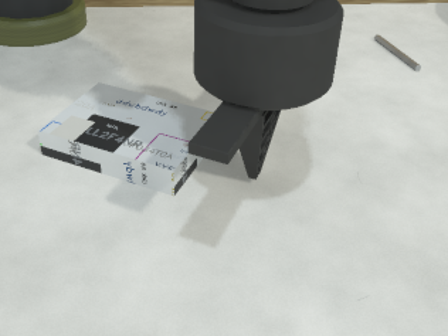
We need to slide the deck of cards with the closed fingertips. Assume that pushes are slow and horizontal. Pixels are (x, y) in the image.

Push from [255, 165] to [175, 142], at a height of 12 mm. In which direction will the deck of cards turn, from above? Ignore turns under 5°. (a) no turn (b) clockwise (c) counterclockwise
a
